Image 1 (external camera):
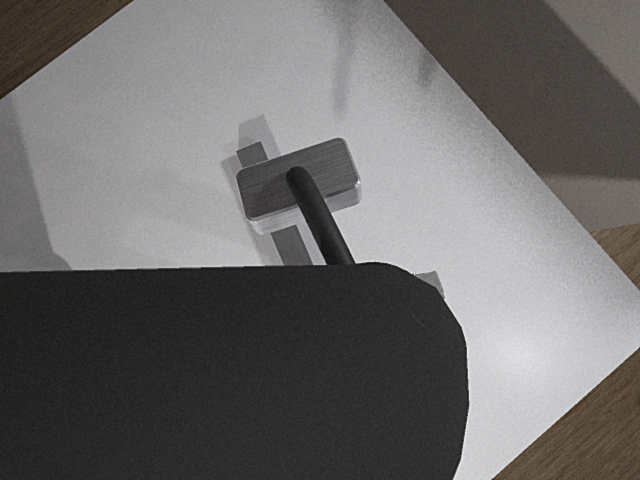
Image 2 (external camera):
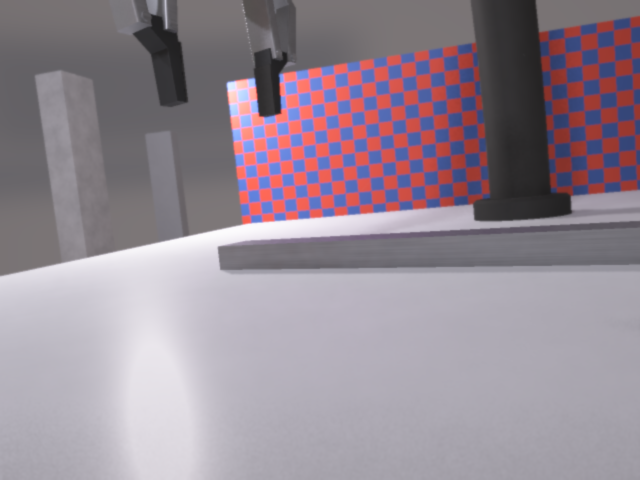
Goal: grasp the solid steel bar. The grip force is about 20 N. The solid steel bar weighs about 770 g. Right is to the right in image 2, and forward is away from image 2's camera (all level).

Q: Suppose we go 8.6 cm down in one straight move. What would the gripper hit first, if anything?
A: The solid steel bar
